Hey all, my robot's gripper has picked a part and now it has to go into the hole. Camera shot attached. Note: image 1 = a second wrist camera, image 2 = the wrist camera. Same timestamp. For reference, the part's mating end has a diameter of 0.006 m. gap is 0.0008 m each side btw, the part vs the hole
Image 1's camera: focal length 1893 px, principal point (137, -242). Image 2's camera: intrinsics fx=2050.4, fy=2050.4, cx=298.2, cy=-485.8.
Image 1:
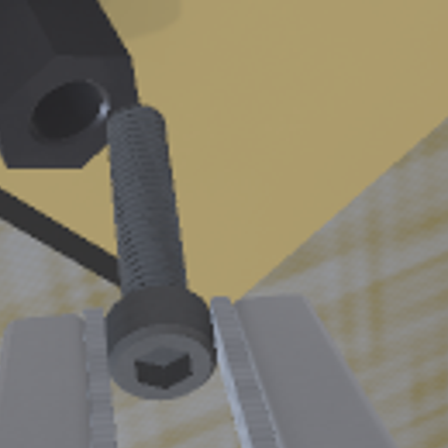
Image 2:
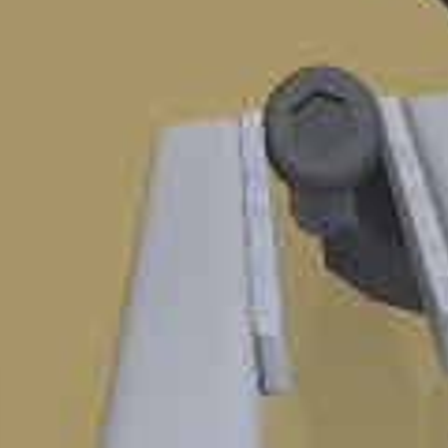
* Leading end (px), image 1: (135, 125)
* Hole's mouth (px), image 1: (69, 113)
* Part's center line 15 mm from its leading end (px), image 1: (148, 238)
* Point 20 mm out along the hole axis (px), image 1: (148, 263)
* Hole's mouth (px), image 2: (390, 199)
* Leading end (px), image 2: (321, 203)
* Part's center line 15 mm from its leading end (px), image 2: (321, 165)
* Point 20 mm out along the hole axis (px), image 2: (321, 140)
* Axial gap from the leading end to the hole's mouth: 5 mm
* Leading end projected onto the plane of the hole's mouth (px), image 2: (337, 215)
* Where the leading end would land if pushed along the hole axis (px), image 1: (118, 94)

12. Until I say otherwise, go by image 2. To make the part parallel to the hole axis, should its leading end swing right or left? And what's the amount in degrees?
18.5° right

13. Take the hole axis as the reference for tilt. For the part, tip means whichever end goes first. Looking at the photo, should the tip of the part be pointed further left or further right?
It should be pointed further right.

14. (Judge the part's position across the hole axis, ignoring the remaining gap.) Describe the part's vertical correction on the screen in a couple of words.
Move it up

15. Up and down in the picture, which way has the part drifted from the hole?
Down

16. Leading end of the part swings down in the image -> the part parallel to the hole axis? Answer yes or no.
Yes
